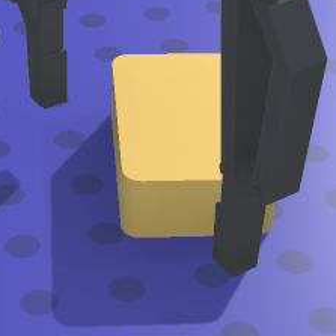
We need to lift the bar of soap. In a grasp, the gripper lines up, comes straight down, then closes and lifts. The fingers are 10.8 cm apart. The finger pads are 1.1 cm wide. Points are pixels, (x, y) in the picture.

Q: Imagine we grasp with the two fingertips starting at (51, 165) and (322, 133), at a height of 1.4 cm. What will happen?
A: It's held firmly, and lifts cleanly.
